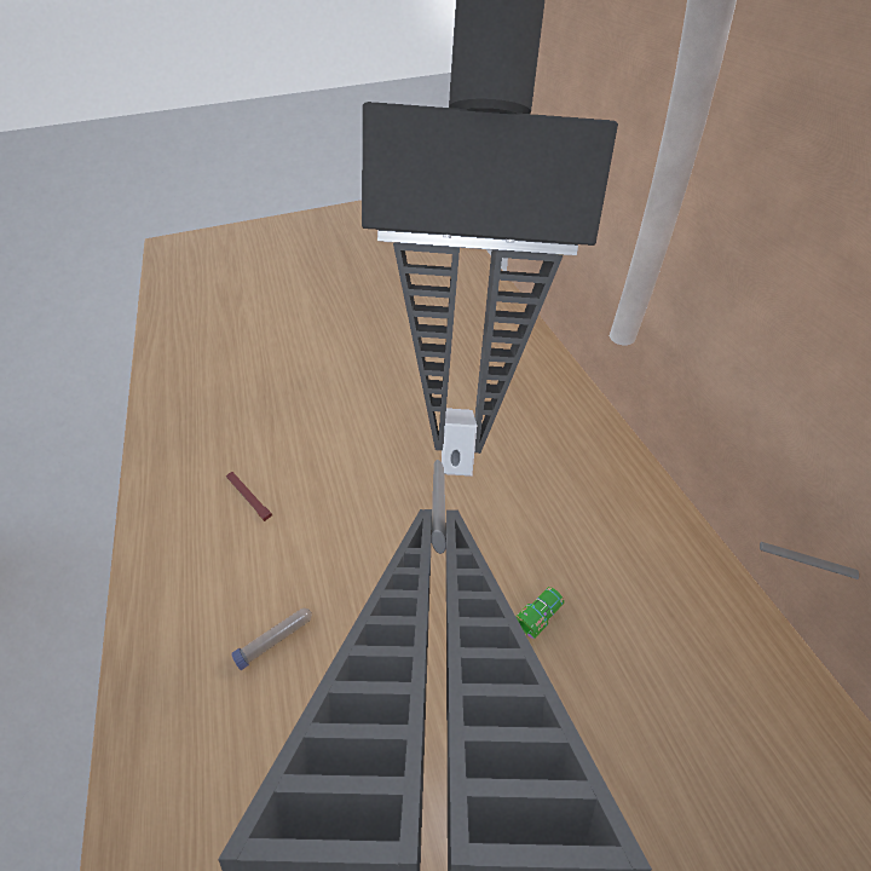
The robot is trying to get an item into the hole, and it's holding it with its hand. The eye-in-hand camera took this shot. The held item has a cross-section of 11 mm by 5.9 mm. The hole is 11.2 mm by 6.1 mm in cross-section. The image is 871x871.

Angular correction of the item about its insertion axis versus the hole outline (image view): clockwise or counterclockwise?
clockwise

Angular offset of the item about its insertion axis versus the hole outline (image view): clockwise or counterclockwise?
counterclockwise

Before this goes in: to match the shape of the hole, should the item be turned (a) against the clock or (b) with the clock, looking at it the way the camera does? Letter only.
b

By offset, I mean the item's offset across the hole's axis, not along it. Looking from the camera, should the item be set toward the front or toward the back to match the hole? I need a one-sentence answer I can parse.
It should be set toward the back.

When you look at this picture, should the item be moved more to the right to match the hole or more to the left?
right

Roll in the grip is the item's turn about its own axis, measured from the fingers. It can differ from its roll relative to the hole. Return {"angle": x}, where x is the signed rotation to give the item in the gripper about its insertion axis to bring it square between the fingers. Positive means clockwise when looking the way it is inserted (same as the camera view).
{"angle": 12.1}

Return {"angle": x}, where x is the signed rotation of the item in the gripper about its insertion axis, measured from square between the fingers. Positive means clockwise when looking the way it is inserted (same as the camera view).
{"angle": -12.1}

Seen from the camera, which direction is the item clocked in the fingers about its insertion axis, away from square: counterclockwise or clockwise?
counterclockwise
